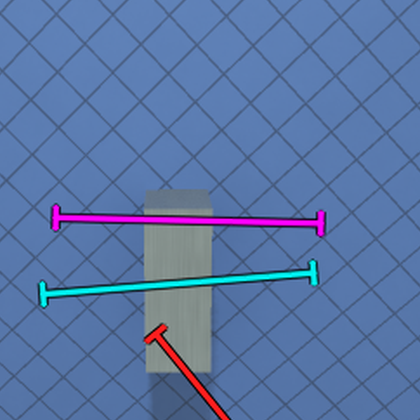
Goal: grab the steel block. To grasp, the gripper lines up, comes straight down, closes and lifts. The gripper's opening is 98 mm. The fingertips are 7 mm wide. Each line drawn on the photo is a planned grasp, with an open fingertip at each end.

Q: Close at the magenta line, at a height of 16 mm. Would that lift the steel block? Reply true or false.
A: true
